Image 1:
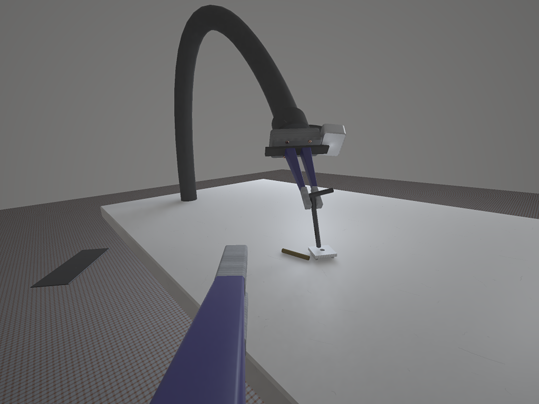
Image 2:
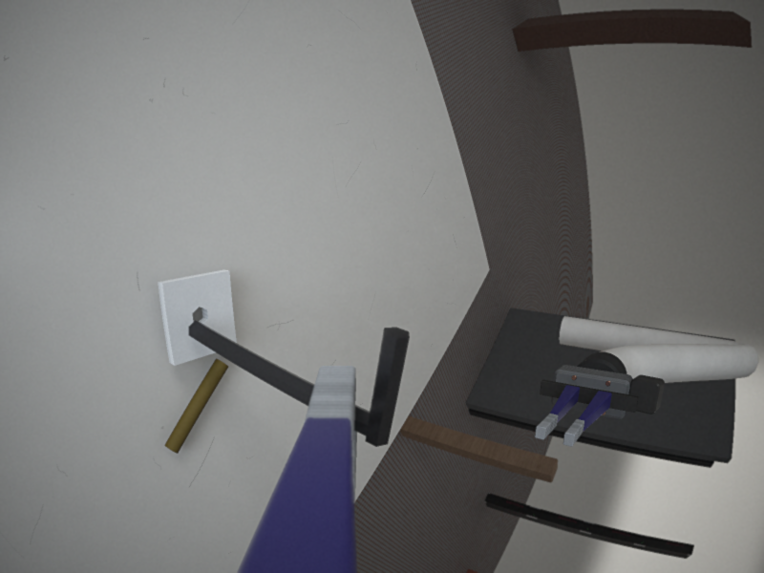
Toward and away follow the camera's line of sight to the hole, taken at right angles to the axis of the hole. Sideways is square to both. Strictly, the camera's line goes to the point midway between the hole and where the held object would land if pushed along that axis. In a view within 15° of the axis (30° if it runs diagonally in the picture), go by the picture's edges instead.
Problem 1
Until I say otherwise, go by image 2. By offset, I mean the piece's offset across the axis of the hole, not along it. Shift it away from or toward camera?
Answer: Away

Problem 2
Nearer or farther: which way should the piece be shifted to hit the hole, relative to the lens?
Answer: Farther

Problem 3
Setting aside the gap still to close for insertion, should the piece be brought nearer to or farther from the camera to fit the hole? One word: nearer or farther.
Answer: farther

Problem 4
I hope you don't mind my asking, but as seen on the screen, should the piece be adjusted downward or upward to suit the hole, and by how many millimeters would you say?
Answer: Upward, 4.9 mm

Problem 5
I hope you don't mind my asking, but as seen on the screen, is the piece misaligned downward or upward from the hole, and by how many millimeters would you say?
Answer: Downward, 4.9 mm

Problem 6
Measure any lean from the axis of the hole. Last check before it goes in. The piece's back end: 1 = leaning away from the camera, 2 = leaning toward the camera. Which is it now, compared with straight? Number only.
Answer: 1

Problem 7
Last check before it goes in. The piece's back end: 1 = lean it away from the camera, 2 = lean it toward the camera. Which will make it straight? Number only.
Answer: 2

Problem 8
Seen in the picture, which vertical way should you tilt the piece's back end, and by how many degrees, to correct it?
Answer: Up, 6°

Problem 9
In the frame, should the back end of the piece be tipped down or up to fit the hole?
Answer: up

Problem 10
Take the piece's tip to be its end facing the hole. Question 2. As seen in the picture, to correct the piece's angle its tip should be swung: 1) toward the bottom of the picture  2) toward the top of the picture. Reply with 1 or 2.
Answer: 1
